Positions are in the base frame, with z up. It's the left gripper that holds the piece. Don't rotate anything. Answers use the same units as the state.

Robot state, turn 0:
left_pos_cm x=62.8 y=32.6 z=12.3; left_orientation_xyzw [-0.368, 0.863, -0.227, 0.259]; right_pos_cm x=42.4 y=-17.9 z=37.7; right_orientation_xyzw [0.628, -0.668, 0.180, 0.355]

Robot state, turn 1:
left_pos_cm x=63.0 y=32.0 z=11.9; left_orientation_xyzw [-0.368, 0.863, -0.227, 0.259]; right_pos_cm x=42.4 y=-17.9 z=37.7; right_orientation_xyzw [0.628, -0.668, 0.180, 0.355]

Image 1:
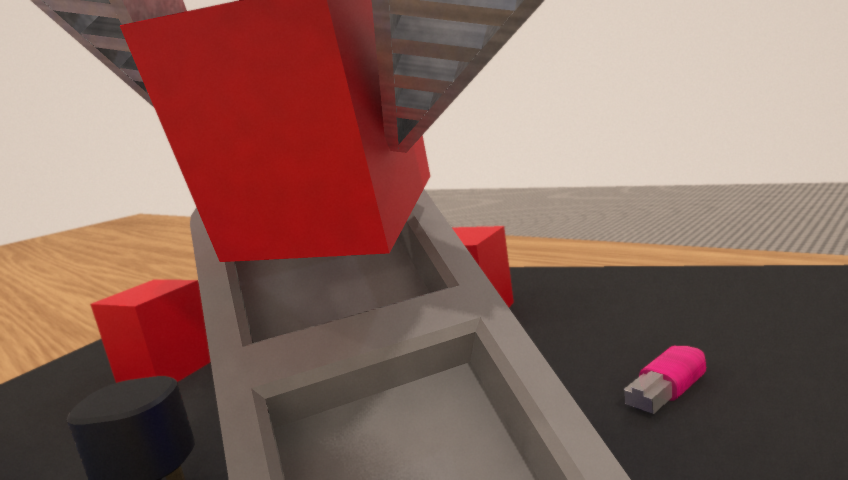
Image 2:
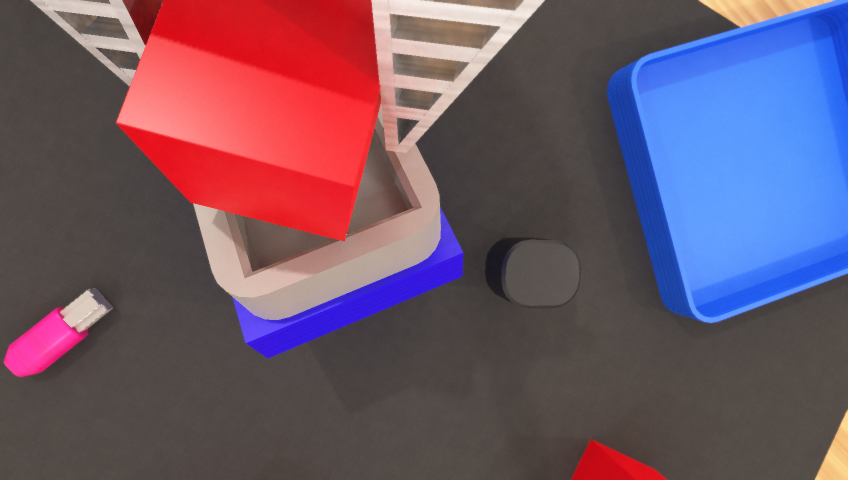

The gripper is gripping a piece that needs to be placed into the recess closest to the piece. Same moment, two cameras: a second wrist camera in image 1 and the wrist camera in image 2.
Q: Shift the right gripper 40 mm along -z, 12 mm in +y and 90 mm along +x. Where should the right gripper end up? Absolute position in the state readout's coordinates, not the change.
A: x=51.4 y=-16.7 z=33.7

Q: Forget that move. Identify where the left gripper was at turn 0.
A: x=62.8 y=32.6 z=12.3
